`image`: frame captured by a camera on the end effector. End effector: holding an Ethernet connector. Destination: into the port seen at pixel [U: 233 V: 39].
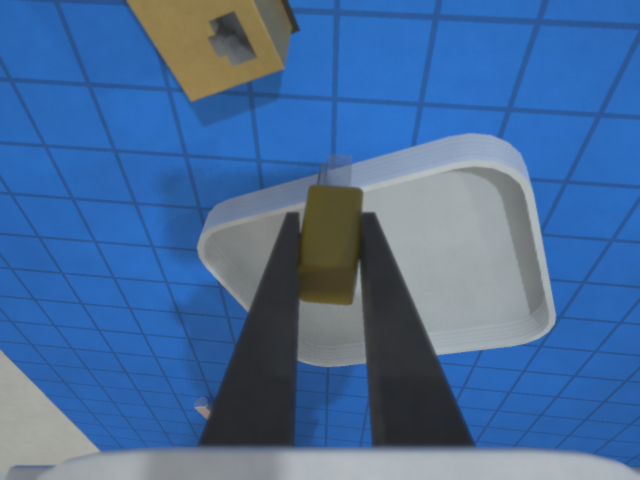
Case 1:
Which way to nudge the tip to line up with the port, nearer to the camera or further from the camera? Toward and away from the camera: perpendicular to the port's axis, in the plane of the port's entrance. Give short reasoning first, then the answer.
Tip at (339, 170), port at (233, 39)
Gap along the axis ≈ 7.2 mm
Pushed straight in, it lands at (339, 155)
Its miss has a component of 95.6 px further from the camera
Scale that way ≈ 3.29 px/mm
Offset = 95.6 / 3.29 = 29.1 mm
=> Nearer

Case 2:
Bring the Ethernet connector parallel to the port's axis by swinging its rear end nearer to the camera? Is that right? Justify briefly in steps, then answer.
Tip at (339, 170)
30 mm back along its center line: (330, 249)
If it were straight, that would be at (339, 248)
The difference has a component of 2.8 px further from the camera
At about 2.84 px/mm, that's 2.8 / 2.84 = 1.0 mm
Its rear end leans asin(1.0 / 30) = 2° that way, so its tip points nearer to the camera
=> Yes

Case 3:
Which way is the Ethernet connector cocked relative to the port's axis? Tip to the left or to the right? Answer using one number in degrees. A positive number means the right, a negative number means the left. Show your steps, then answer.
Tip at (339, 170)
30 mm back along its center line: (330, 249)
If it were straight, that would be at (339, 248)
The difference has a component of 8.1 px to the left
At about 4.11 px/mm, that's 8.1 / 4.11 = 2.0 mm
Its rear end leans asin(2.0 / 30) = 4° that way, so its tip points to the right
=> +4

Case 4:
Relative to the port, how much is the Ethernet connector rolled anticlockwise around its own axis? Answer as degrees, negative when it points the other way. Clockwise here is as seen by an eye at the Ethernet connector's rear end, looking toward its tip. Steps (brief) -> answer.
Across its tip, its midline runs from (324, 169) to (355, 171)
Matched to the port, that would run from (325, 173) to (354, 167)
So it's rolled about 21° clockwise
=> -21
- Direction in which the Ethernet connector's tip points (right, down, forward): [0.10, -0.74, 0.67]
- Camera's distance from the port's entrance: 13.0 cm
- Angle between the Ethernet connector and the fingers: 6 deg
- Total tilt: 4 deg
